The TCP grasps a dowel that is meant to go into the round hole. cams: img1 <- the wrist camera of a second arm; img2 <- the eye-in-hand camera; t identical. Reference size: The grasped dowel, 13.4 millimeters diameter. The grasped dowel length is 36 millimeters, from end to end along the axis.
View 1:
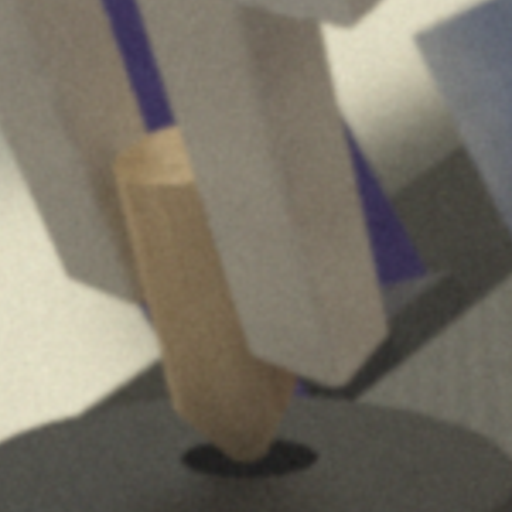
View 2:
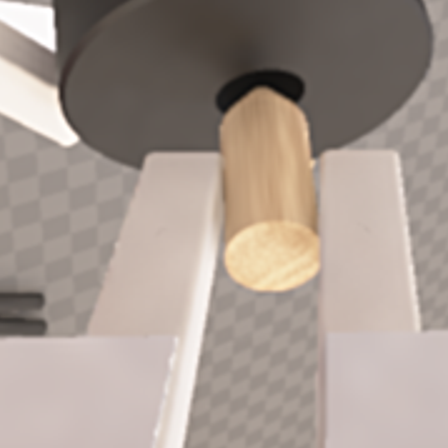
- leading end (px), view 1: (247, 449)
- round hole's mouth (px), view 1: (249, 456)
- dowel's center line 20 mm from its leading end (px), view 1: (213, 293)
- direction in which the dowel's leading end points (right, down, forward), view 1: [0.14, 0.81, 0.57]
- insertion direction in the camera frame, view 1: [0.00, 0.96, 0.27]
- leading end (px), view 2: (261, 98)
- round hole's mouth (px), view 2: (260, 95)
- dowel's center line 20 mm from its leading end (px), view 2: (268, 180)
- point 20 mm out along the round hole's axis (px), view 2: (281, 203)
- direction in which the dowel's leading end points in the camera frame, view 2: [-0.13, -0.57, 0.81]
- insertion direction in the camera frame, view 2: [-0.22, -0.81, 0.54]
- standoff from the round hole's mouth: 0.0009 m
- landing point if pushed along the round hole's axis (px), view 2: (260, 94)
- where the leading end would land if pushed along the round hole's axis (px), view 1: (247, 457)
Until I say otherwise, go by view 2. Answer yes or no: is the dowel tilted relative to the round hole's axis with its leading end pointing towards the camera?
no
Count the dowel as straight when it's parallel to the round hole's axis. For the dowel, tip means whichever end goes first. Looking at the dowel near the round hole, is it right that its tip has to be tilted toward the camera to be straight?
Yes
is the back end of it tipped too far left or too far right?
left
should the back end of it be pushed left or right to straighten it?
right
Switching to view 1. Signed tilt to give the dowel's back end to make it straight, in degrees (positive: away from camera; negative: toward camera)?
+19.1°
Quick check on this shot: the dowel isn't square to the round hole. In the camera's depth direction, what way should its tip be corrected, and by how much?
Toward the camera, 19.1°
